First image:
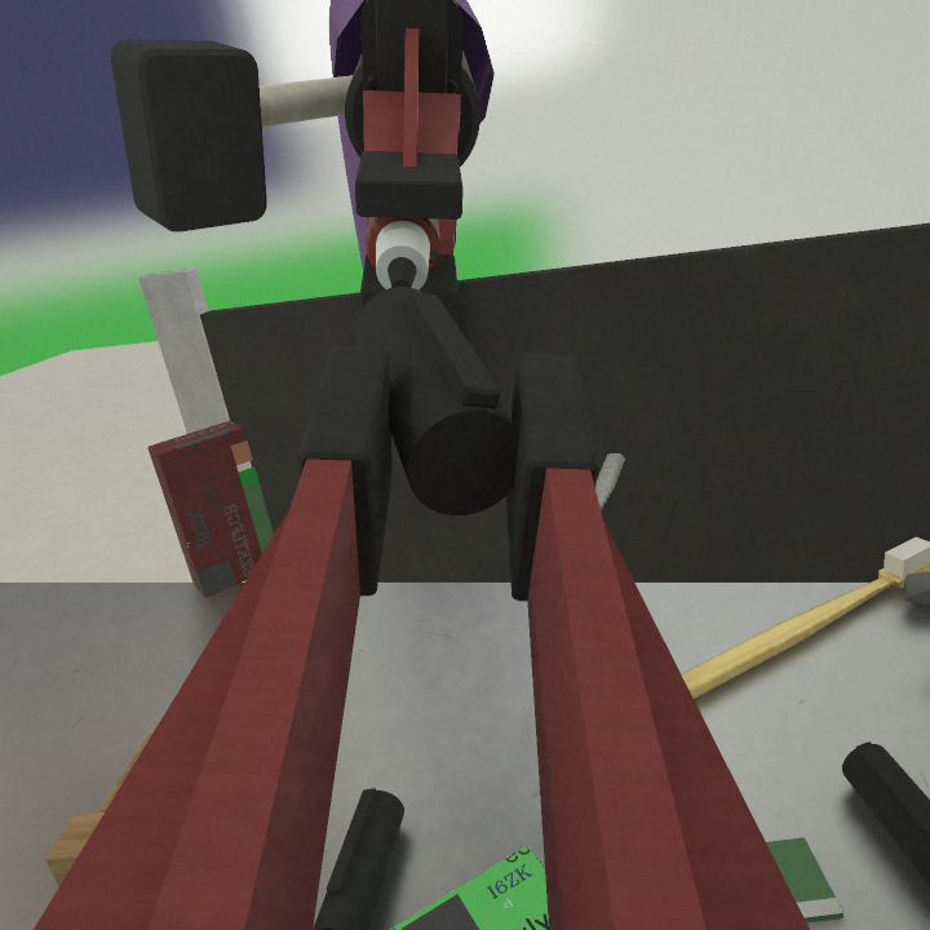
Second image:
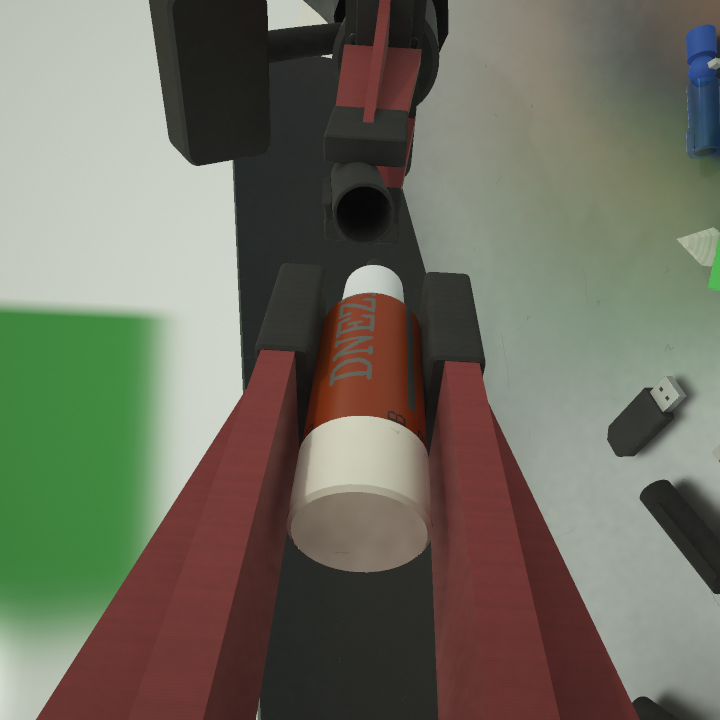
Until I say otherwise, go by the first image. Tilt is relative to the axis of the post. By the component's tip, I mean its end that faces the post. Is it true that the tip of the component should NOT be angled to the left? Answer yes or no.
yes

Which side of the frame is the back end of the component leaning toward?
Right

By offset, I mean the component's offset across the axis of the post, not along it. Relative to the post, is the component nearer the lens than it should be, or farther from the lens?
Nearer

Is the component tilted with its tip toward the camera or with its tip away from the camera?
It's tilted 6.3° with its tip away from the camera.
